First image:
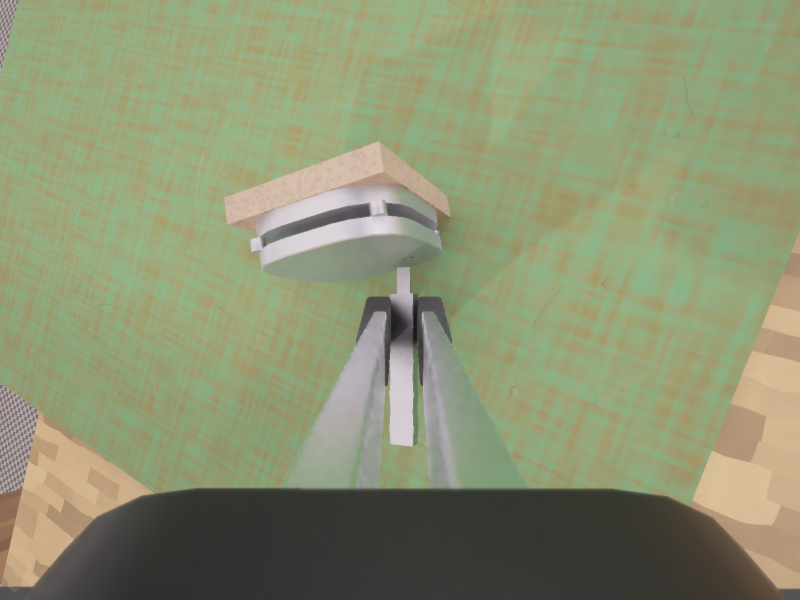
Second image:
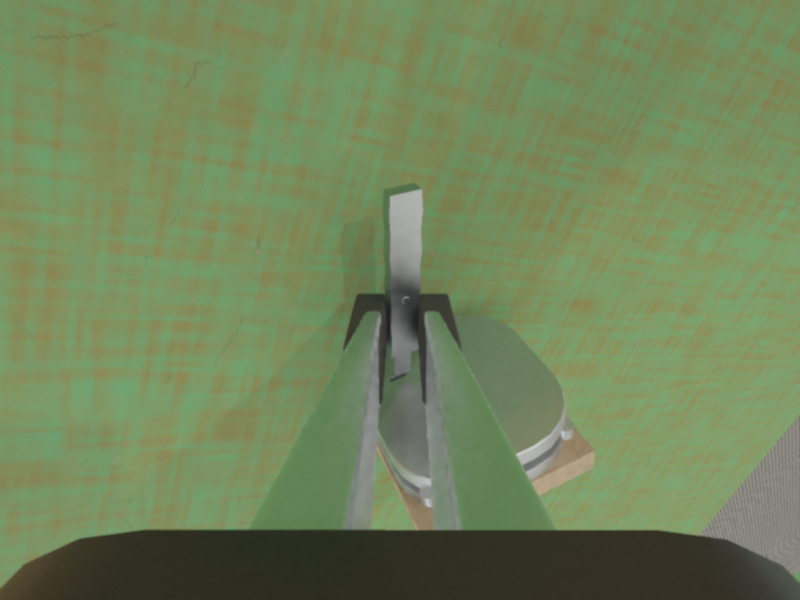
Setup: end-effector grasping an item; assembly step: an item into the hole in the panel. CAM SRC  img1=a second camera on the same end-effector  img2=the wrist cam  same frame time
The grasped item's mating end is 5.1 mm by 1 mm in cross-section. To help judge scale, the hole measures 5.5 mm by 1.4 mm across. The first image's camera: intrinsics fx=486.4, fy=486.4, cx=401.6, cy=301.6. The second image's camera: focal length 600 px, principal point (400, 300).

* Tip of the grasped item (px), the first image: (403, 267)
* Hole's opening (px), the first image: (407, 258)
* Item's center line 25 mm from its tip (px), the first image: (403, 337)
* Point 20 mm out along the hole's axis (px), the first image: (417, 312)
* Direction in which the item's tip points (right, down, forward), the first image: [0.00, -1.00, 0.06]
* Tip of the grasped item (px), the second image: (402, 372)
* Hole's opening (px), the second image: (397, 376)
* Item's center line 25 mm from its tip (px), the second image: (402, 308)
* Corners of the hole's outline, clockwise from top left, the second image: (389, 378), (404, 372), (406, 374), (390, 381)
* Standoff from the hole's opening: 3.3 mm
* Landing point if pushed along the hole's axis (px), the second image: (404, 379)
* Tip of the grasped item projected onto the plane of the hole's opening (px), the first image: (402, 258)

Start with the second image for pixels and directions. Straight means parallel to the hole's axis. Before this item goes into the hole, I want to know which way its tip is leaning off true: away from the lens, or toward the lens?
Toward the lens

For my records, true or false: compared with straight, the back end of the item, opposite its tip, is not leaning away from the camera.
False

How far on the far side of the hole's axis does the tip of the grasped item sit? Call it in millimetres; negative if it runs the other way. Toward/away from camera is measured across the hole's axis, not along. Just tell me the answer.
-1.6

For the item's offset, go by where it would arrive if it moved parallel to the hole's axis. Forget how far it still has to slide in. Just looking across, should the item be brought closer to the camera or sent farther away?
farther away

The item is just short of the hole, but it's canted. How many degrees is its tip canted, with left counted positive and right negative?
+10°

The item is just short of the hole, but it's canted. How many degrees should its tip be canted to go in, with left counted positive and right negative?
-10°

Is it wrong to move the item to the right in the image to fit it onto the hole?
Yes

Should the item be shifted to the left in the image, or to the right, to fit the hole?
It should be shifted to the left.

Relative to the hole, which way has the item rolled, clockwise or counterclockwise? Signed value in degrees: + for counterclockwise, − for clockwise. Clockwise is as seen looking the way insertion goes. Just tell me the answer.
2

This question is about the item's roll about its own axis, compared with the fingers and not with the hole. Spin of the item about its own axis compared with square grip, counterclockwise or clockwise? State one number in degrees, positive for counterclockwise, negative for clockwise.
26
